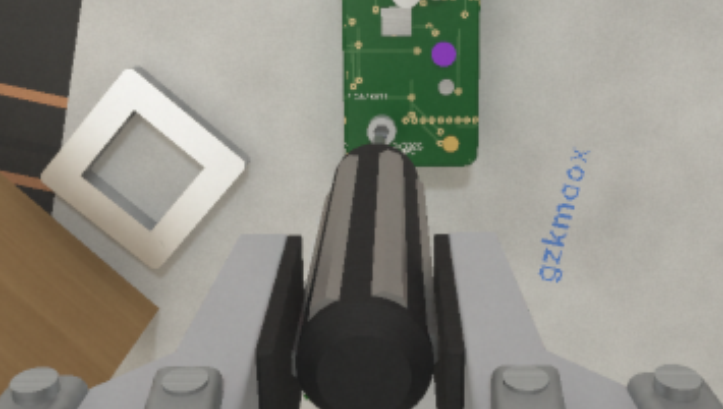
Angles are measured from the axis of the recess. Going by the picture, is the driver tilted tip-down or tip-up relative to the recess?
tip-up
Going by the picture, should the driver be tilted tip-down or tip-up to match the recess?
tip-down
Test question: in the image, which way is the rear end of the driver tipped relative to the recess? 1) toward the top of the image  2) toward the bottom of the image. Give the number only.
2
